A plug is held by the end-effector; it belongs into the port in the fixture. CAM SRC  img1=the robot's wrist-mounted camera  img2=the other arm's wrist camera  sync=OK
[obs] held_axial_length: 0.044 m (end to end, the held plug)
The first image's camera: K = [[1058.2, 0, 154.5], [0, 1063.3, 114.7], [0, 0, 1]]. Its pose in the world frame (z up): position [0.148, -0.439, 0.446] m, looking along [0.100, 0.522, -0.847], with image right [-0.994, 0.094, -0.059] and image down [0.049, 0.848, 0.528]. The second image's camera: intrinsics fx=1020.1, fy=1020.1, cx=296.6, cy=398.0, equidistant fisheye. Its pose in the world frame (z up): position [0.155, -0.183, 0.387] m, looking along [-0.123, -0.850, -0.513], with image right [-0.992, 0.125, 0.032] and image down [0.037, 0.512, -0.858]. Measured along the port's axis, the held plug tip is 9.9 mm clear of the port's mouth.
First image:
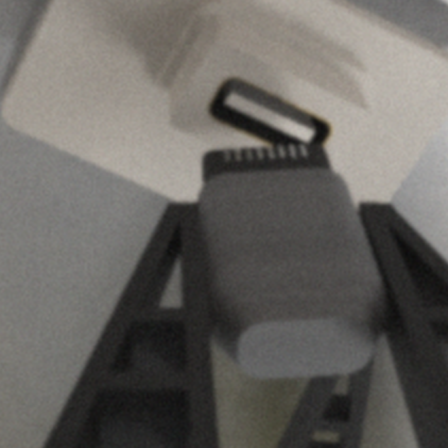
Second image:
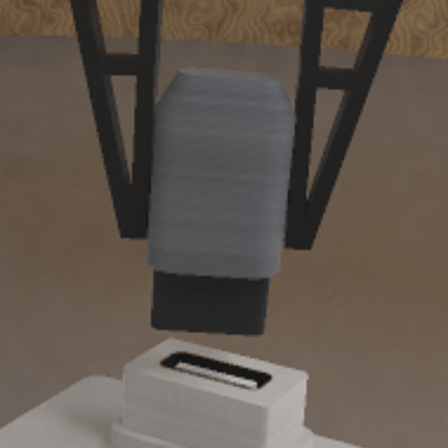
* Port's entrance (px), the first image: (270, 119)
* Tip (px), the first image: (263, 165)
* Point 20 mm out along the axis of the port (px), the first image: (282, 180)
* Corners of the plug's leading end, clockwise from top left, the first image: (200, 149), (326, 141), (325, 182), (202, 189)
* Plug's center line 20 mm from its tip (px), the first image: (279, 236)
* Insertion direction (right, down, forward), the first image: [0.01, -0.44, 0.90]
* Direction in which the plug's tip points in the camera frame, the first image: [-0.02, -0.46, 0.89]
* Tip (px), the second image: (207, 325)
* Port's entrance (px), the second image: (215, 370)
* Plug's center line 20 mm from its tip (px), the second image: (216, 216)
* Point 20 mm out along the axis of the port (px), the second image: (220, 265)
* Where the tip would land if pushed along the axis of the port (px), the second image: (205, 376)
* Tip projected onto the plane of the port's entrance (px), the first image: (259, 136)
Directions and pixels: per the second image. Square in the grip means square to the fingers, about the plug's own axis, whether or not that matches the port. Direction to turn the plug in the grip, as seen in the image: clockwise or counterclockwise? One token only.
clockwise
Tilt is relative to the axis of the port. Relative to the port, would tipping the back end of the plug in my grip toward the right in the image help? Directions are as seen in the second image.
No
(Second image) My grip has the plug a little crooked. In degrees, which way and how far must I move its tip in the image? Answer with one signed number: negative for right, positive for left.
-2°
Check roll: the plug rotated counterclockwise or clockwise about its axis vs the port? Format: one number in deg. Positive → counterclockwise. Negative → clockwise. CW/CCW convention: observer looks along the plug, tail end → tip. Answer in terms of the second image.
30
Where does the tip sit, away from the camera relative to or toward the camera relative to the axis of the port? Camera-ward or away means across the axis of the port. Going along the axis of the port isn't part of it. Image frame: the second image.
Toward
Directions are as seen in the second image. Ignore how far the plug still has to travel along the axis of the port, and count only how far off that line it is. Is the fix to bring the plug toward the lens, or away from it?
Away from the lens, 3.2 mm.
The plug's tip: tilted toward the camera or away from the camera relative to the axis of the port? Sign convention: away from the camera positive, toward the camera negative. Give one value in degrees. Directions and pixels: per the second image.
1
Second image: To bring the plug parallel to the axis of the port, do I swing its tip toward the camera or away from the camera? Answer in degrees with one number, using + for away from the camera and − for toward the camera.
-1
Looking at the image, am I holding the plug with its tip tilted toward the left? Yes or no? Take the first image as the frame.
Yes
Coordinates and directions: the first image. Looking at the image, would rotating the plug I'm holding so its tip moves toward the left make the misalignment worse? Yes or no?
Yes
